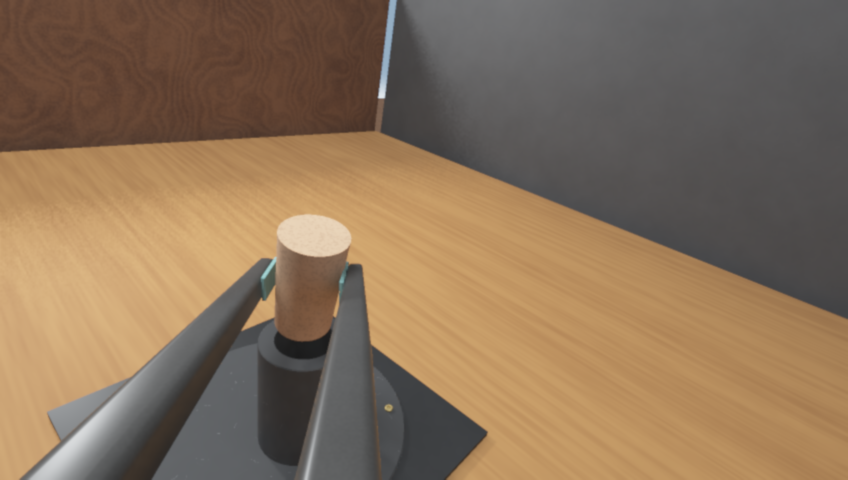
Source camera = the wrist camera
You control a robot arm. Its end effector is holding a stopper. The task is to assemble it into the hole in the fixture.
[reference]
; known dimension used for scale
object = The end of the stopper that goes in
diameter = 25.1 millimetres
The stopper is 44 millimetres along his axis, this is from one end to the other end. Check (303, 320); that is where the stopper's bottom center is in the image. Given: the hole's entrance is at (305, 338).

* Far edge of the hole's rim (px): (306, 320)
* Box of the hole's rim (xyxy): [273, 320, 335, 359]
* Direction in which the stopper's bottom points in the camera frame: [-0.24, 0.81, 0.53]
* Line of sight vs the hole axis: 50 degrees
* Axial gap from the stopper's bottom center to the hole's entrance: 10 mm
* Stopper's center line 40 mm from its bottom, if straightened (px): (308, 235)
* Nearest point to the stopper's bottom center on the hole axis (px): (306, 320)
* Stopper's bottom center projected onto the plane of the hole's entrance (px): (302, 338)
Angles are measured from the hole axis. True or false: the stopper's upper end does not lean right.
false
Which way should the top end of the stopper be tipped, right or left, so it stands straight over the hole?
It should be tipped left.
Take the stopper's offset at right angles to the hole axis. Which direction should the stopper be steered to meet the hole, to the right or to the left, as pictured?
It should be steered to the right.
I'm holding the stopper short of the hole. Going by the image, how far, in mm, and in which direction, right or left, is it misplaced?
1 mm, left
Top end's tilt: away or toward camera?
toward
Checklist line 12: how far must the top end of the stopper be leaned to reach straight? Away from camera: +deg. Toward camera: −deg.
8°
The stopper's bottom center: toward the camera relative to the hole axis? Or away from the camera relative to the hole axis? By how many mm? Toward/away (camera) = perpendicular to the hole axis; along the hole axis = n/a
0 mm
